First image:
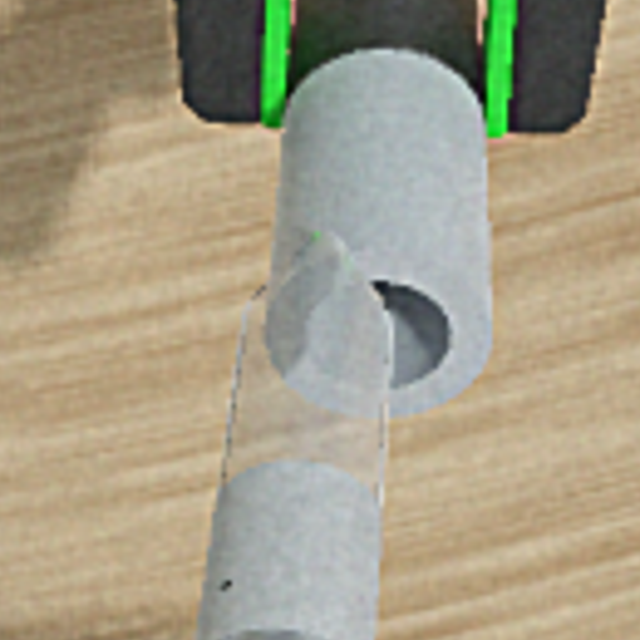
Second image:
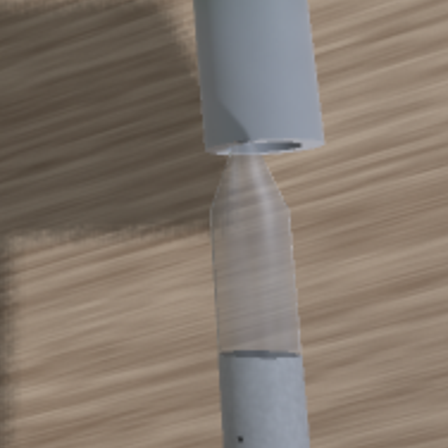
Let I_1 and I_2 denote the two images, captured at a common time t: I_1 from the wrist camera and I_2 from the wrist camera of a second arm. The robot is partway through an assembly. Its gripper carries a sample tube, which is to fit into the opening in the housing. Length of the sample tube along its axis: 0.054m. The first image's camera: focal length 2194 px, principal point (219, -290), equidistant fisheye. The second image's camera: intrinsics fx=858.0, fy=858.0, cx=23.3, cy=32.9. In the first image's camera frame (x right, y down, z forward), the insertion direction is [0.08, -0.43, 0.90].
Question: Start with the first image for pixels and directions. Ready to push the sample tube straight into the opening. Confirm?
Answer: No. Move the sample tube 4.1 mm right and 8.7 mm farther from the camera. Then guide it straight in.
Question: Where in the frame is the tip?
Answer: (325, 244)
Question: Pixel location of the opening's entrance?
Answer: (378, 336)
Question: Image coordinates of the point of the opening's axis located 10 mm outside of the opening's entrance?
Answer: (375, 431)
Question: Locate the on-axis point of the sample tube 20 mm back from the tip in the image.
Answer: (305, 441)
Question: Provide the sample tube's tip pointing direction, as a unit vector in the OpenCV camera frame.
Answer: [0.10, -0.43, 0.90]
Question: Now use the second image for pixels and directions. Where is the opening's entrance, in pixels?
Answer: (264, 147)
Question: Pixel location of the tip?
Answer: (244, 141)
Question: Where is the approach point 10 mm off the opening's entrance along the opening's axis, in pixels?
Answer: (271, 218)
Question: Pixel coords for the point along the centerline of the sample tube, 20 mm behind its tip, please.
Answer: (255, 297)
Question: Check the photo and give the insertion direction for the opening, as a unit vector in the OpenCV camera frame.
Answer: [-0.03, -0.96, 0.27]
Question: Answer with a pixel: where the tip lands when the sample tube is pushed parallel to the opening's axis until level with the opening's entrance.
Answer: (243, 139)
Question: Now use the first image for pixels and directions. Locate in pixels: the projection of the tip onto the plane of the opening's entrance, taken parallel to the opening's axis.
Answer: (325, 242)
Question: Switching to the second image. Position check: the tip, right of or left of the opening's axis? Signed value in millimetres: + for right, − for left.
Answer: -2.6
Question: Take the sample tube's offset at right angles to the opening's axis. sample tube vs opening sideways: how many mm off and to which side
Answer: 2.6 mm, left
